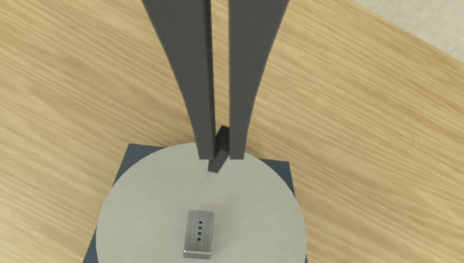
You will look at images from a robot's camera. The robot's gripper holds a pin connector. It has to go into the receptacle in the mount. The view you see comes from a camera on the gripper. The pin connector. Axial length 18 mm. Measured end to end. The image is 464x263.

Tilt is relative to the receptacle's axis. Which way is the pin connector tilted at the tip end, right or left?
Left
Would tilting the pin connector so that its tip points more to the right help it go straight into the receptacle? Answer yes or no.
yes
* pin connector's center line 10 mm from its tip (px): (217, 152)
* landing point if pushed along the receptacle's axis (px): (200, 214)
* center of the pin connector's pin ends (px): (208, 168)
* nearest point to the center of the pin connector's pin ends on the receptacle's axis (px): (207, 185)
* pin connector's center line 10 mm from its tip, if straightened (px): (211, 149)
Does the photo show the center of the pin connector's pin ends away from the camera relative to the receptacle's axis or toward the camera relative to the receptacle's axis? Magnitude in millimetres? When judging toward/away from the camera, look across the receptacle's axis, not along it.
away, 7.5 mm
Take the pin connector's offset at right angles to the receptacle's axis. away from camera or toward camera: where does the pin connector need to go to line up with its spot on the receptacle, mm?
toward camera, 7.5 mm
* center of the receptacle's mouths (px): (199, 230)
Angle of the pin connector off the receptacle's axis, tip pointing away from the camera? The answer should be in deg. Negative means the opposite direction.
4
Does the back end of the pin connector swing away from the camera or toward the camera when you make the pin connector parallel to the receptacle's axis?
away
